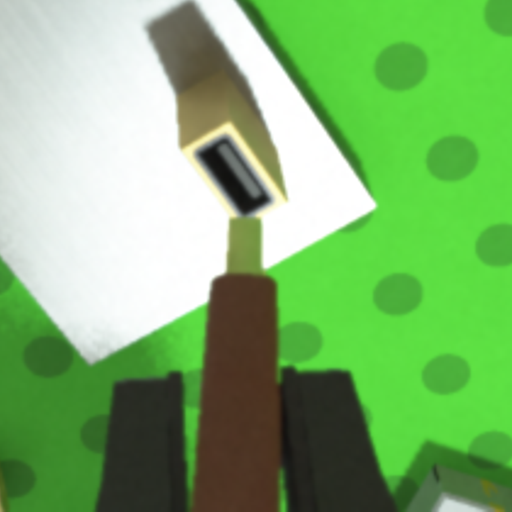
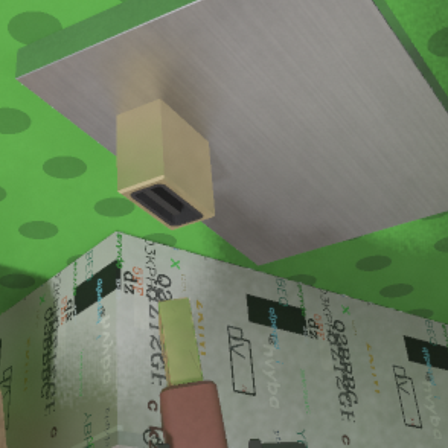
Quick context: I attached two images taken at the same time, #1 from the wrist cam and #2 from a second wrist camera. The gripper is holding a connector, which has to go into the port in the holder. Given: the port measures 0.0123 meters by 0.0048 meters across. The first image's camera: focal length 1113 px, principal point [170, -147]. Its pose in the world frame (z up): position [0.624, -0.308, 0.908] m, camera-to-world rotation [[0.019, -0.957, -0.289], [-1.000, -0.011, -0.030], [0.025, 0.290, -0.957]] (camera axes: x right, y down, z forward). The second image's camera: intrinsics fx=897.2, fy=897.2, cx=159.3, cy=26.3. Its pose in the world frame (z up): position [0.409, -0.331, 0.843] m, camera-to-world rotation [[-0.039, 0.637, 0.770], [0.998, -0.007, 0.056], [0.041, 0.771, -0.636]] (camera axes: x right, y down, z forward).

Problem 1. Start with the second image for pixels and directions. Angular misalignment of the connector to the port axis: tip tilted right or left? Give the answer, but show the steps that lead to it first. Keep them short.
Tip at [173, 314]
10 mm back along its center line: [184, 383]
If it were straight, that would be at [177, 384]
The difference has a component of 7.7 px right
At about 7.15 px/mm, that's 7.7 / 7.15 = 1.1 mm
Its tail end leans asin(1.1 / 10) = 6° that way, so its tip points left
=> left
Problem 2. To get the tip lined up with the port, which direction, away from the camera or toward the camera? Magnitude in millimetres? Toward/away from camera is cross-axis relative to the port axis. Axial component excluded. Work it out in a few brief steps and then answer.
The second image: tip at [173, 314], port at [167, 205]
The first image: tip at [246, 258], port at [234, 177]
Let g be the gap along the axis, d the offset away from the second image's camera, and s the offset to the right in the second image
s ≈ 0.0 mm
In the second image it looks 15.6 mm out along the axis: 0.88 g + 0.47 d = 15.6
In the first image it looks 9.7 mm out along the axis: 0.55 g - 0.83 d - 0.07 s = 9.7
Solving: g = 17.7 mm, d = 0.0 mm
=> 0.0 mm
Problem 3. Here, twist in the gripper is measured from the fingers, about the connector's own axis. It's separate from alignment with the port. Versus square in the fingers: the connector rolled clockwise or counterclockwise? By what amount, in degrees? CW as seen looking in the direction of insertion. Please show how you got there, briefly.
Across its tip, its midline runs from [158, 316] to [188, 311]
Square in the fingers, that would run from [158, 316] to [188, 311]
So it's rolled about 0°
=> 0°
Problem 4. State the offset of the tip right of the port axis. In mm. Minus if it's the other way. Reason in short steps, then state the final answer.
Tip at [173, 314], port at [167, 205]
Gap along the axis ≈ 17.7 mm
Pushed straight in, it lands at [167, 205]
Its miss has a component of 0.3 px right
Scale that way ≈ 6.28 px/mm
Offset = 0.3 / 6.28 = 0.0 mm
=> 0.0
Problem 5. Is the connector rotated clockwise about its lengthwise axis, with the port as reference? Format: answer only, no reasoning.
yes
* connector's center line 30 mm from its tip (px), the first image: [240, 450]
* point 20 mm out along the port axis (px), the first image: [248, 270]
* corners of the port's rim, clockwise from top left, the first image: [196, 153], [226, 135], [272, 200], [243, 217]
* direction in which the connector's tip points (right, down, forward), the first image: [0.08, -0.28, 0.96]
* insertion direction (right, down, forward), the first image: [-0.03, -0.29, 0.96]
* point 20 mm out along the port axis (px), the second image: [173, 329]
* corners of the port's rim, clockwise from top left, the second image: [133, 194], [160, 185], [199, 216], [174, 224]
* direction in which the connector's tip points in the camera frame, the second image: [-0.15, -0.77, 0.62]
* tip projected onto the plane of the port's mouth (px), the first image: [234, 176]
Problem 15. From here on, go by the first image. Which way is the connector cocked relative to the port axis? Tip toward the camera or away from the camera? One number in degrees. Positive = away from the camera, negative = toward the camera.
2
